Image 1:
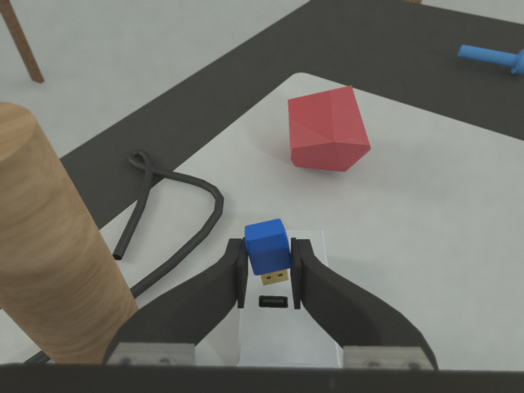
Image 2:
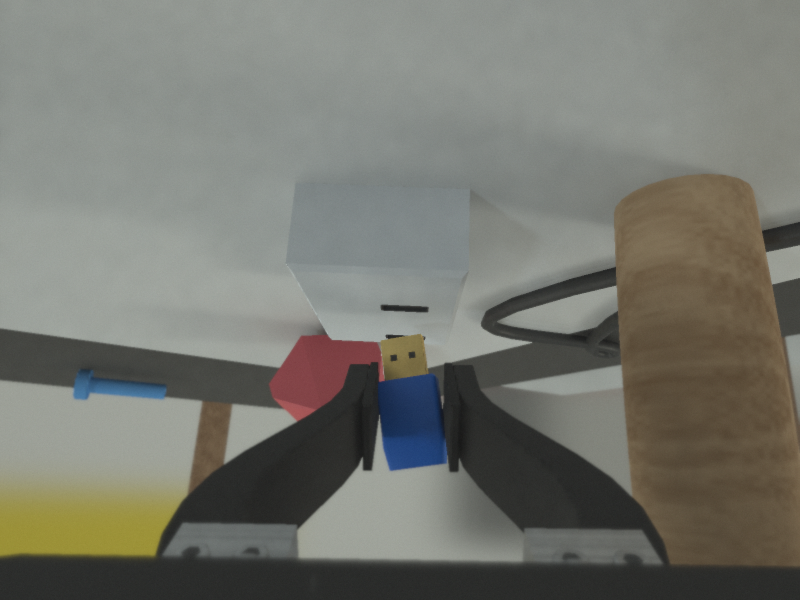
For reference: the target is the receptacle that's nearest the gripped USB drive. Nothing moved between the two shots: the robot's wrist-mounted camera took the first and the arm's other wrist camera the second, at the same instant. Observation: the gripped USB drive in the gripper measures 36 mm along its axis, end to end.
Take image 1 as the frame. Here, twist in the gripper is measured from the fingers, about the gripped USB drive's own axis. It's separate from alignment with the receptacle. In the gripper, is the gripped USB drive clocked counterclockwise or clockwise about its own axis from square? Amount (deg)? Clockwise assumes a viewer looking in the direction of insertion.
Counterclockwise, 10°
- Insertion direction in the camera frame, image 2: [0.05, -0.95, 0.30]
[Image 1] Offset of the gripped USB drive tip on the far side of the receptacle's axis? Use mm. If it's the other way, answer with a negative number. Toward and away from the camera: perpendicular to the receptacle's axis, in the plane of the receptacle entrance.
8
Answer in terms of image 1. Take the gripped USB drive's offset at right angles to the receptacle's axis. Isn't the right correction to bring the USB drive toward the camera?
Yes
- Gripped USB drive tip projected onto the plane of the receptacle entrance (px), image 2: (403, 316)
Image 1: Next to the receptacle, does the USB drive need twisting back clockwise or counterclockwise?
clockwise
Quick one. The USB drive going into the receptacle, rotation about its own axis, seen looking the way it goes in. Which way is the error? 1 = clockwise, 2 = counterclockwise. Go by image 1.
2
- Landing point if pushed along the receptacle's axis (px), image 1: (274, 286)
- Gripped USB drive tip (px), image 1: (275, 279)
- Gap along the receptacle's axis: 7 mm
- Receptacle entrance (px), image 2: (404, 308)
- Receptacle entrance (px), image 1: (273, 301)
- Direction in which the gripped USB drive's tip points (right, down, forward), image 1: [0.15, 0.70, 0.70]
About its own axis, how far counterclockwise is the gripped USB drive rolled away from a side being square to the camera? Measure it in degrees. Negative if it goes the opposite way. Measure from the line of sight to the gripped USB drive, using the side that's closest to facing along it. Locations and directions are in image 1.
-1
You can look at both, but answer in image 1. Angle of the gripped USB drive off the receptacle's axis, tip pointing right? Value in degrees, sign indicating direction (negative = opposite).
10
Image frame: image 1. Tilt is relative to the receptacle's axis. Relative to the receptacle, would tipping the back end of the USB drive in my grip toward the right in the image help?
Yes
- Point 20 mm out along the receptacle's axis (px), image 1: (275, 278)
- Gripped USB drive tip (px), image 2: (401, 338)
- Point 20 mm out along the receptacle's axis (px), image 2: (400, 380)
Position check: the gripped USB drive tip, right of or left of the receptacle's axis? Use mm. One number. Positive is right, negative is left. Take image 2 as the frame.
0
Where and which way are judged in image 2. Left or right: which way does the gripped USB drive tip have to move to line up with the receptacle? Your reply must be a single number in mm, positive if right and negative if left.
0
